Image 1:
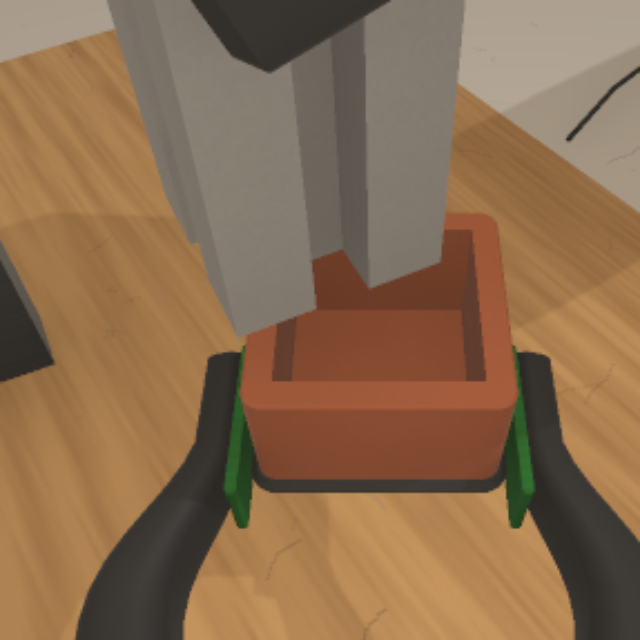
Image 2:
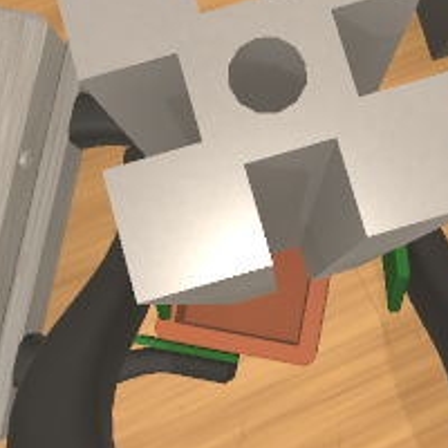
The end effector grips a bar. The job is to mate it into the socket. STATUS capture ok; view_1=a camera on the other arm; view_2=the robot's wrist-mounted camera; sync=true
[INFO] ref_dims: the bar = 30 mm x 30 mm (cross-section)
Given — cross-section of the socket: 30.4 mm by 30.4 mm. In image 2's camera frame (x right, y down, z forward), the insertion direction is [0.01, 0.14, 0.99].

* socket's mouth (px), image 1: (379, 300)
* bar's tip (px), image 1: (298, 228)
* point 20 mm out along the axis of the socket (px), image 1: (379, 197)
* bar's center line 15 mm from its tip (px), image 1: (288, 140)
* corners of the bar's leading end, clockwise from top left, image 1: (166, 197), (347, 139), (440, 262), (238, 338)
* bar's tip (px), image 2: (275, 223)
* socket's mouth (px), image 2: (248, 271)
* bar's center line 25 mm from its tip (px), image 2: (274, 209)
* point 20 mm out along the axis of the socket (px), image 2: (244, 267)
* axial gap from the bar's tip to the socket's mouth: 10.3 mm
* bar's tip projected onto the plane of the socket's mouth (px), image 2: (275, 228)
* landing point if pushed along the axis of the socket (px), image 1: (304, 278)

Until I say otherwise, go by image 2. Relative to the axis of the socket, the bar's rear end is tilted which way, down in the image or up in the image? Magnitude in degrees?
0.0°

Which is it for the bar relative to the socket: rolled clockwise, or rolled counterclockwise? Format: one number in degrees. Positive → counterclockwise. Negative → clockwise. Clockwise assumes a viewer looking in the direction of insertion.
26.8

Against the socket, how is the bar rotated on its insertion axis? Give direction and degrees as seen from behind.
Anticlockwise 26.8°

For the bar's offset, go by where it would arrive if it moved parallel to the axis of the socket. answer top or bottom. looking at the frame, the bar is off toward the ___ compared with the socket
top

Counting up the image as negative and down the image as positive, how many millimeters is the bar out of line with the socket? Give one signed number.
-10.6 mm

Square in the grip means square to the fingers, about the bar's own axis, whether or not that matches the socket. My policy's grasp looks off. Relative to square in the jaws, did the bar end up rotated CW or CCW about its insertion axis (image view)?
CCW

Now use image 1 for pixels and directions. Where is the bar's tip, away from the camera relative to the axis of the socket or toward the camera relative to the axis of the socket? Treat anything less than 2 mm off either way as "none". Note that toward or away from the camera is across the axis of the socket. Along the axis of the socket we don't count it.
away

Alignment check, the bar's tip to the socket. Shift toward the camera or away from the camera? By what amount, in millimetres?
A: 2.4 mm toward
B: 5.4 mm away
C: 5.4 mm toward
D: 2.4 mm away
C

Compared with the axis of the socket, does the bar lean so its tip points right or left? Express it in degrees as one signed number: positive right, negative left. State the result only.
0.0
